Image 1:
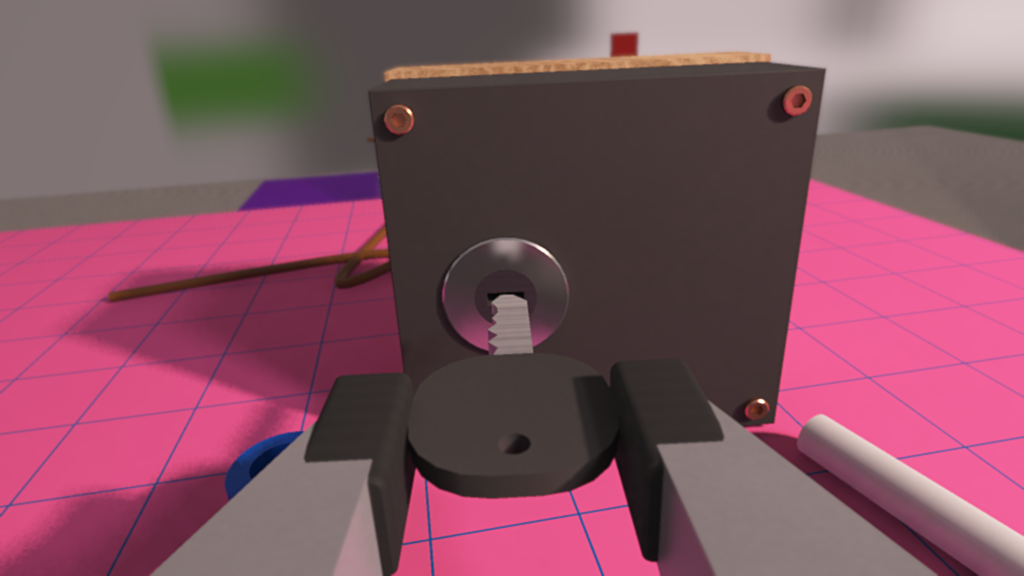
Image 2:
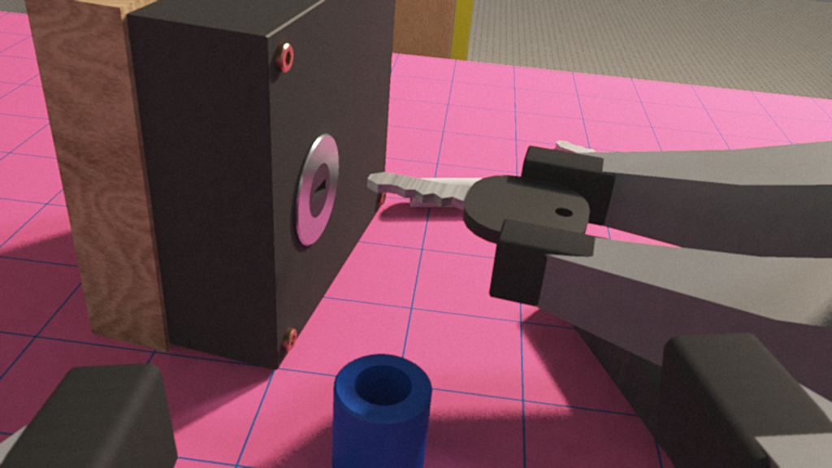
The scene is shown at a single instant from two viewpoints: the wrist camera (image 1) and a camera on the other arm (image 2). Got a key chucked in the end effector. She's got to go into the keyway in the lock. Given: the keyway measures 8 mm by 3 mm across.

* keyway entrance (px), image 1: (505, 298)
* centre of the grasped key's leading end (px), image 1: (506, 300)
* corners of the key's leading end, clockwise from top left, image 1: (500, 295), (512, 294), (512, 305), (501, 306)
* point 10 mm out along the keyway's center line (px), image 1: (506, 319)
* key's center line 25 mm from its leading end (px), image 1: (510, 369)
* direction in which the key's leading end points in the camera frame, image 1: [-0.03, -0.38, 0.93]
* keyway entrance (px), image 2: (319, 190)
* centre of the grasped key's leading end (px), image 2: (368, 180)
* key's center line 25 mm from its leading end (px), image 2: (474, 201)
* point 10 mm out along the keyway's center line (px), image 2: (359, 198)
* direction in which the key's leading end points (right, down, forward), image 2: [-0.96, -0.20, 0.18]
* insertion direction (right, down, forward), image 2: [-0.96, -0.20, 0.18]
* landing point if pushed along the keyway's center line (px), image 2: (320, 171)
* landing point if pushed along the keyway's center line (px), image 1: (505, 276)

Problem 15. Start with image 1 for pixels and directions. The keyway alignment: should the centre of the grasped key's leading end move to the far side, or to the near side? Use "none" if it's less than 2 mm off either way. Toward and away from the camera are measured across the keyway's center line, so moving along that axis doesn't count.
far side

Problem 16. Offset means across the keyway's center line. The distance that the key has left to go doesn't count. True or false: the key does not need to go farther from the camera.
False

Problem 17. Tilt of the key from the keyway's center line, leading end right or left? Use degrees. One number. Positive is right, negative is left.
0

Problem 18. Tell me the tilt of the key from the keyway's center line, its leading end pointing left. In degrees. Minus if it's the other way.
0
